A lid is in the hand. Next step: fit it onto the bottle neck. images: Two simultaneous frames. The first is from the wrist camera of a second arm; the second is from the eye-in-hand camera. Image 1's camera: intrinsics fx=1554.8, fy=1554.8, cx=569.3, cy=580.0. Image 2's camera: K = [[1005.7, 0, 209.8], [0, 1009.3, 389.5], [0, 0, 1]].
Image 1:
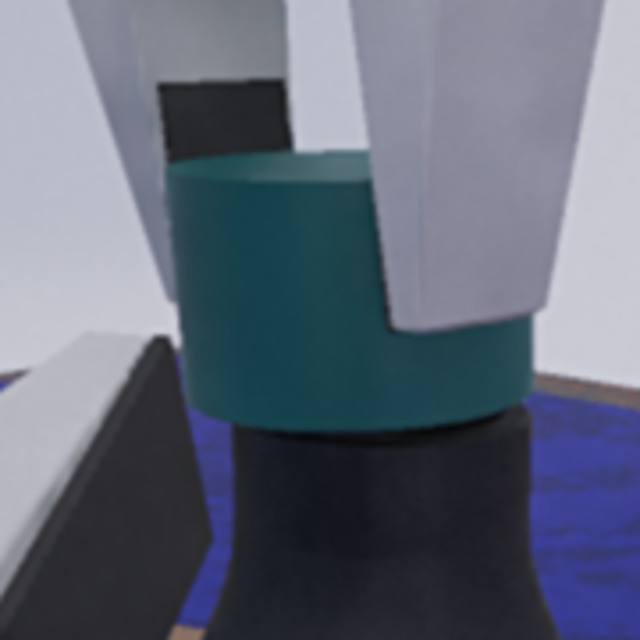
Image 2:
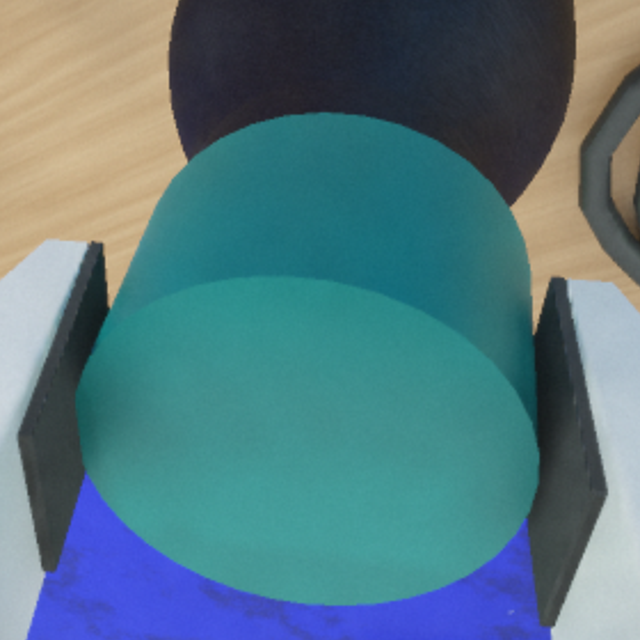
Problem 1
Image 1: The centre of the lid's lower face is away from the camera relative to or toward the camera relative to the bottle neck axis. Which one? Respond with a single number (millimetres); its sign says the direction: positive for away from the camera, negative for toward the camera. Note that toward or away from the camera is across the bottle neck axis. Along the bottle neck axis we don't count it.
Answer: -0.2
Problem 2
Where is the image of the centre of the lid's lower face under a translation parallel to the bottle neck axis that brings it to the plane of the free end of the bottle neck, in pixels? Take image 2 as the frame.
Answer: (332, 276)
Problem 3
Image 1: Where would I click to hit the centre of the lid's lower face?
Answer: (362, 390)
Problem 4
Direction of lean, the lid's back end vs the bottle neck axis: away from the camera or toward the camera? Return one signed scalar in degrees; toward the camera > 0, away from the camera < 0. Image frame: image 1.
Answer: +1
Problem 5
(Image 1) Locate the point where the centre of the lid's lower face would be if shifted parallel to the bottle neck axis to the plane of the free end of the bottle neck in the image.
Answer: (362, 407)
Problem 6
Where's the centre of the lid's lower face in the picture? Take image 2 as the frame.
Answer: (330, 288)
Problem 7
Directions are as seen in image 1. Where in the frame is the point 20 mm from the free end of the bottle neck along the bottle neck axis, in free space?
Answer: (383, 237)
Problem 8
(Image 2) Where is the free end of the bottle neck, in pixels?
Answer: (319, 289)
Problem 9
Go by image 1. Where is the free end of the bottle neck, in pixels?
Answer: (383, 407)
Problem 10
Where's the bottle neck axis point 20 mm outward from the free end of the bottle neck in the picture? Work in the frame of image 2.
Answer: (292, 421)
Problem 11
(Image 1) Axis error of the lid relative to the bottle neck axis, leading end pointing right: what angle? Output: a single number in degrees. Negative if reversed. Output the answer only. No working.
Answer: +3
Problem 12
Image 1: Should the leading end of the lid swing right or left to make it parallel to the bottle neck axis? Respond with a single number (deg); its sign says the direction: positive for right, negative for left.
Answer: -3
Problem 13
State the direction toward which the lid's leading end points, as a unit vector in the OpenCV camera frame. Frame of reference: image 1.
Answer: [0.01, 0.94, 0.34]
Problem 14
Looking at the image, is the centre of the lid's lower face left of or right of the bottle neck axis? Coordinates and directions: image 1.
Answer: left
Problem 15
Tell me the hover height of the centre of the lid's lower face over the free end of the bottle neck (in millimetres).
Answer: 2.0 mm
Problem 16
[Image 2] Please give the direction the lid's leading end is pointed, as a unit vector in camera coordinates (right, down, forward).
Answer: [0.20, -0.67, 0.71]
